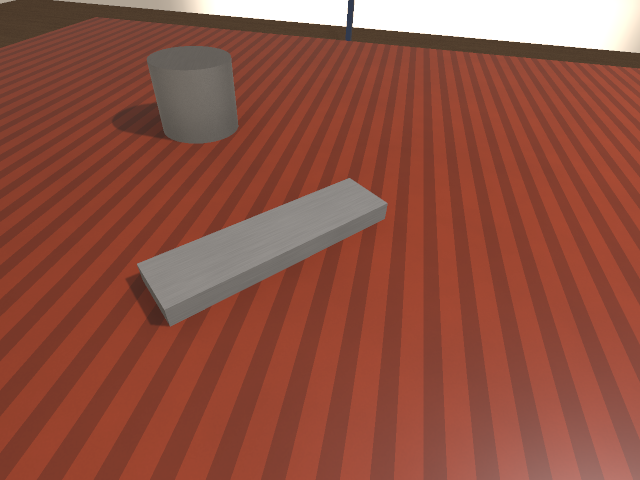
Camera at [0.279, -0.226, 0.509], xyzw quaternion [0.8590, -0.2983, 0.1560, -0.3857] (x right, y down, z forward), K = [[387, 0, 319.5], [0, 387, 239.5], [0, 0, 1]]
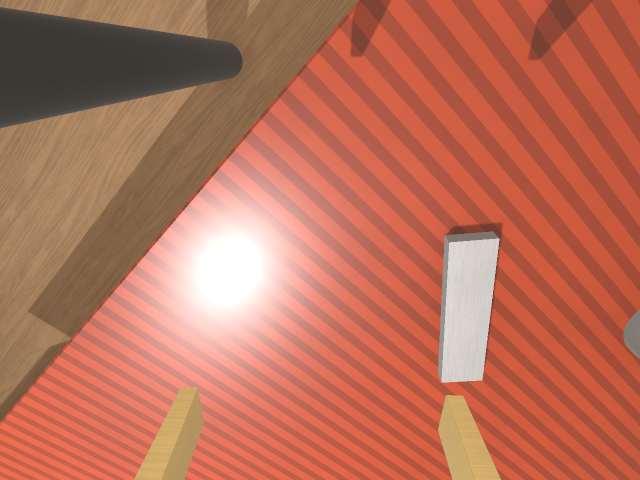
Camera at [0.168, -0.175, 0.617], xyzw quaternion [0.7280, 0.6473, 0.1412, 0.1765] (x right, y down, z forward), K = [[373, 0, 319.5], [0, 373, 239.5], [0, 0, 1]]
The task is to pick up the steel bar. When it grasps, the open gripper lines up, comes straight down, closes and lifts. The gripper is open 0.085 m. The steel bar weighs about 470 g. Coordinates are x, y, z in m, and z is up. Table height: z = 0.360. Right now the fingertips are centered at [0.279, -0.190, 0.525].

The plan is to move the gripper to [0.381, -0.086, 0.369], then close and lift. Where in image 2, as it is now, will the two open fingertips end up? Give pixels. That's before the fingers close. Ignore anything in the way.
[412, 326] and [516, 328]

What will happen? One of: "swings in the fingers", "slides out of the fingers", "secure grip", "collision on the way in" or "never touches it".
secure grip

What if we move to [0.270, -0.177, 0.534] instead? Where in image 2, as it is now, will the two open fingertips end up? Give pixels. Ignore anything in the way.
[225, 408] and [493, 416]

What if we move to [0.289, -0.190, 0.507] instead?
[220, 386] and [429, 393]
